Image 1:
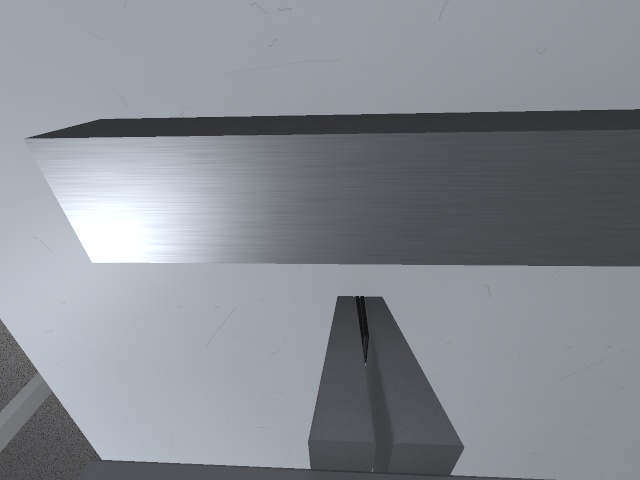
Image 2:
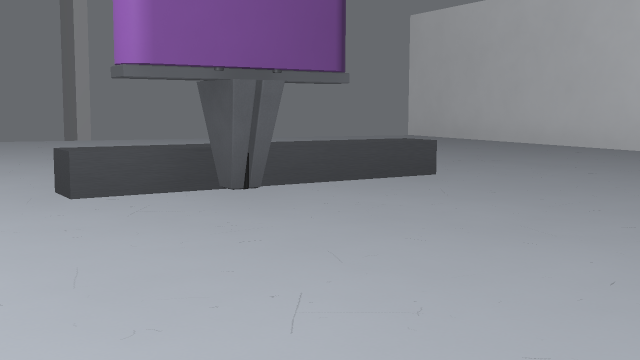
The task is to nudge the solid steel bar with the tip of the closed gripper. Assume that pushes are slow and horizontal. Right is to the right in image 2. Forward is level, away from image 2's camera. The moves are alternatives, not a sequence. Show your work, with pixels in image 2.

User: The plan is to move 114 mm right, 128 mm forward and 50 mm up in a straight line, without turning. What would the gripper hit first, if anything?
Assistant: Path of the gripper's tip: [240, 187] to [418, 99]
Height above the table: 5 mm to 55 mm
Nothing is in the way.
Answer: Nothing

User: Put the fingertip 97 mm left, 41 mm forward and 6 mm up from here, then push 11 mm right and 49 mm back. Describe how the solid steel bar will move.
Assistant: Center of mass: [270, 162]
Path: [86, 169] to [75, 177]
Looking along the push, its line passes 112 mm right of the center of mass.
Pushing on the right turns it counterclockwise.
Answer: It slides, and turns counterclockwise by about 15° (seen from above).

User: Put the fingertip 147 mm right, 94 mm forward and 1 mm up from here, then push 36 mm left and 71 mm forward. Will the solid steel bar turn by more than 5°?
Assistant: Center of mass: [270, 162]
Path: [472, 171] to [406, 162]
Looking along the push, its line passes 130 mm right of the center of mass.
Pushing on the right turns it counterclockwise.
Answer: Yes.

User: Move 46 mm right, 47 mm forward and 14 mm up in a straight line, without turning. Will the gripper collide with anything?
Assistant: Path of the gripper's tip: [240, 187] to [324, 155]
Height above the table: 5 mm to 19 mm
Nothing is in the way.
Answer: No.

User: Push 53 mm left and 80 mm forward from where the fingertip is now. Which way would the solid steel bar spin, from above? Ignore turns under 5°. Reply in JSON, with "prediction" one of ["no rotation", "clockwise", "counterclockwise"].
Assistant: Center of mass: [270, 162]
Path: [240, 187] to [172, 173]
Looking along the push, its line passes 50 mm left of the center of mass.
Pushing on the left turns it clockwise.
Answer: {"prediction": "clockwise"}
